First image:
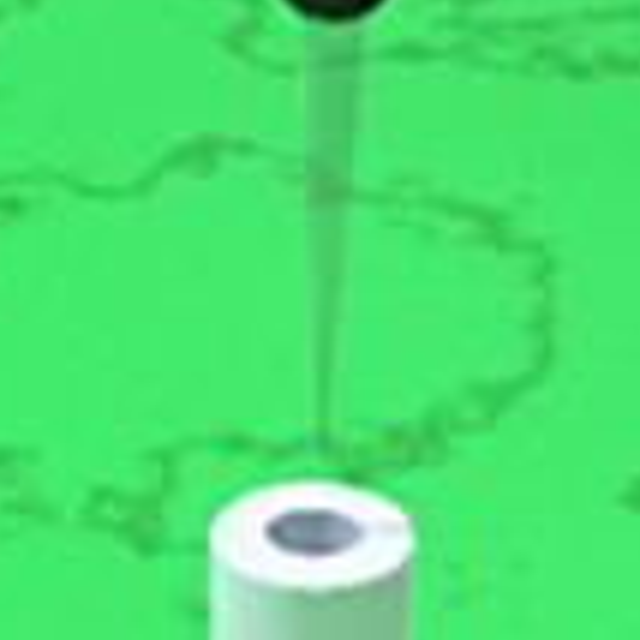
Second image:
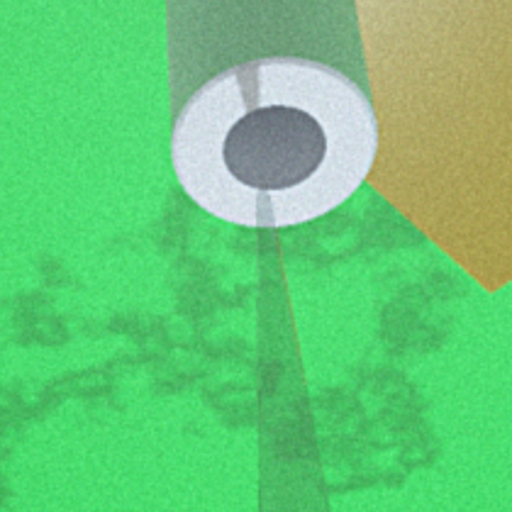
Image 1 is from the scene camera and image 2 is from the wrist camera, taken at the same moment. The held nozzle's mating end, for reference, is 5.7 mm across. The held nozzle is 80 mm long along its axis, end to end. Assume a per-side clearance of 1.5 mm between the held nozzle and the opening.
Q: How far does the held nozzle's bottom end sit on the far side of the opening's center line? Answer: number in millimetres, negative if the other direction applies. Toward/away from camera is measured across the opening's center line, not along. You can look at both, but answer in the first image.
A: 1
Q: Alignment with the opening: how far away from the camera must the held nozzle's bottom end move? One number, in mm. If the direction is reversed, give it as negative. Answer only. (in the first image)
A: -1
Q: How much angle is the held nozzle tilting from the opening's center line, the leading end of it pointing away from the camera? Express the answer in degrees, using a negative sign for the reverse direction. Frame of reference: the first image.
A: 0.1
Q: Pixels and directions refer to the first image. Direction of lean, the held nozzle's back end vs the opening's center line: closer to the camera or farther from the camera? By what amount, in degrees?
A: 0.1° closer
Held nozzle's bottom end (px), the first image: (319, 461)
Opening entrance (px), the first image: (314, 532)
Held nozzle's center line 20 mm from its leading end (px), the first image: (325, 246)
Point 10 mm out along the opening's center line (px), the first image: (316, 428)
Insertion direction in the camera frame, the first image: [-0.02, 0.83, 0.55]
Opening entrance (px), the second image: (274, 148)
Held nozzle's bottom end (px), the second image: (263, 195)
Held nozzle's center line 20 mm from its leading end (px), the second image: (279, 366)
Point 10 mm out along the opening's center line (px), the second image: (282, 225)
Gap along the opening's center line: 6 mm
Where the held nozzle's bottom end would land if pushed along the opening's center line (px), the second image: (258, 149)
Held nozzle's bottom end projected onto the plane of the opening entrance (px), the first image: (317, 524)
